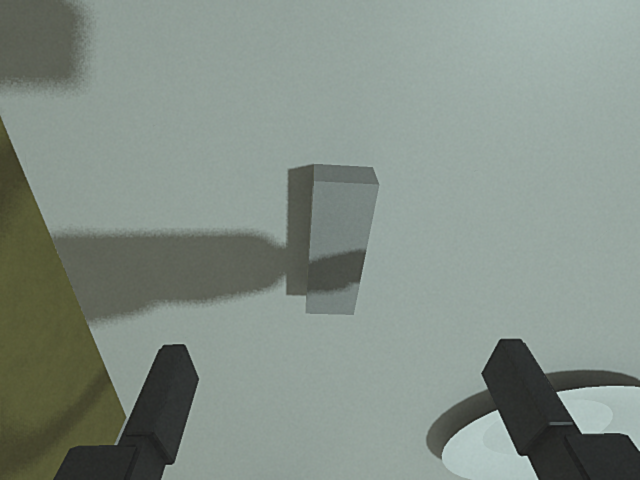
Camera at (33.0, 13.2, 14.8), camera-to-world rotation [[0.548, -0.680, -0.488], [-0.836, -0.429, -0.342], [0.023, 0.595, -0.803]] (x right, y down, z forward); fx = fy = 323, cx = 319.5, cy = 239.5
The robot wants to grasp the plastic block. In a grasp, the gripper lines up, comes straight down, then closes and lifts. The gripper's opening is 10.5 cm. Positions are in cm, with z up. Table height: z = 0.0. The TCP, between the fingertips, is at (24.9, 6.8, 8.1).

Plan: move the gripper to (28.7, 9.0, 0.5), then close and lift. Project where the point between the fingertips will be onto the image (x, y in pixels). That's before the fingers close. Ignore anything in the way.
(338, 158)

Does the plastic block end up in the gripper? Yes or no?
Yes
